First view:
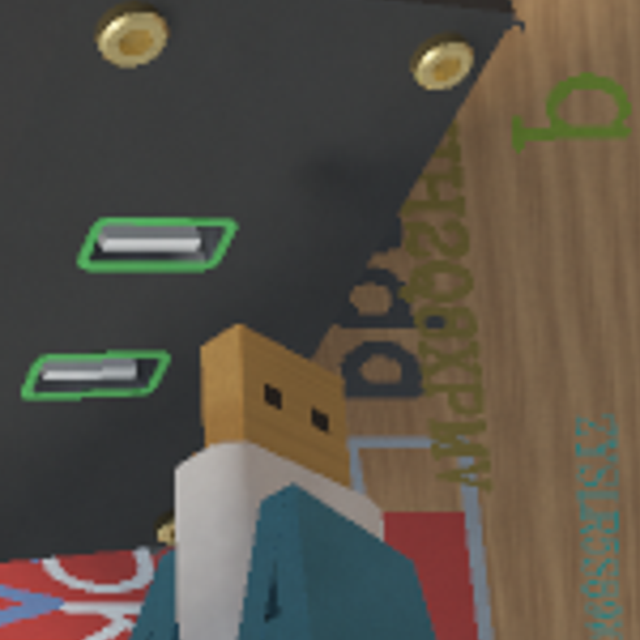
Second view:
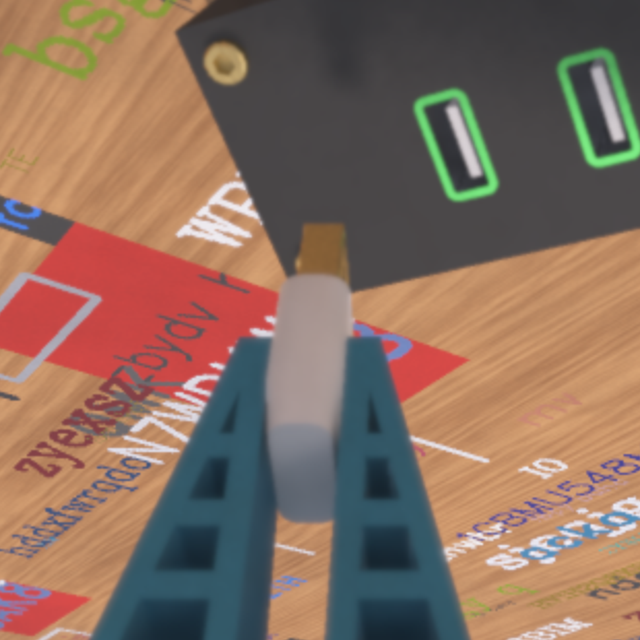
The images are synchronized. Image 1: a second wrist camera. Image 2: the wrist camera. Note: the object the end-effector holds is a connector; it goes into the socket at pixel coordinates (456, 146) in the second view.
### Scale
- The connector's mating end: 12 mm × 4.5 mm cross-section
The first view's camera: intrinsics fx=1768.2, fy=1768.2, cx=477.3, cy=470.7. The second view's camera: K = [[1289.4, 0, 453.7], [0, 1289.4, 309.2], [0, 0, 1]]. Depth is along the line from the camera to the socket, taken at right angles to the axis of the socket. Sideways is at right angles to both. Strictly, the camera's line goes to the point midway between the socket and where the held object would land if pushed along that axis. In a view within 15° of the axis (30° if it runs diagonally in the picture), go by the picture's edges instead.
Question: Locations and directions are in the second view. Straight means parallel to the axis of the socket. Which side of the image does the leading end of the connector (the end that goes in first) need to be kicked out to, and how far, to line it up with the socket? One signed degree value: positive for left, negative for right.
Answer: -17°
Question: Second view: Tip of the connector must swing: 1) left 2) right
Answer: 2
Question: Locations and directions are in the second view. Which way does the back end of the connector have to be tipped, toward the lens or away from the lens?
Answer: Toward the lens
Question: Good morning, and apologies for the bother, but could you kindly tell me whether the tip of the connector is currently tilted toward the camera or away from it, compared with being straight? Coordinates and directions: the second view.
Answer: Toward
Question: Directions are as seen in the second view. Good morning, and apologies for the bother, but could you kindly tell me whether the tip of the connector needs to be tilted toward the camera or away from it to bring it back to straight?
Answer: Away
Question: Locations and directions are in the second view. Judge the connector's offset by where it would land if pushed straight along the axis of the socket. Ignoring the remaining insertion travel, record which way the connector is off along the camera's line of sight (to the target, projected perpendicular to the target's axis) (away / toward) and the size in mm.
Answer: Away, 10 mm
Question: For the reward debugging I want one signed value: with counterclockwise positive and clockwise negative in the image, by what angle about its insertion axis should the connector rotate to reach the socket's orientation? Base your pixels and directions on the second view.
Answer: 22°
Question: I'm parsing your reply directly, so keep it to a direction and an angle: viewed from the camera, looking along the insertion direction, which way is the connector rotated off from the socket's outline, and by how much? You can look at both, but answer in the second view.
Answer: clockwise 22°
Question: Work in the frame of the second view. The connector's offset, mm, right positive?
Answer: -6 mm
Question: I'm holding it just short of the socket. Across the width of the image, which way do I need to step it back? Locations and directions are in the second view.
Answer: To the right.
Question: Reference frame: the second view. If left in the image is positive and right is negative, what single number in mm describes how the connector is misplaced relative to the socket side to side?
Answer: +6 mm
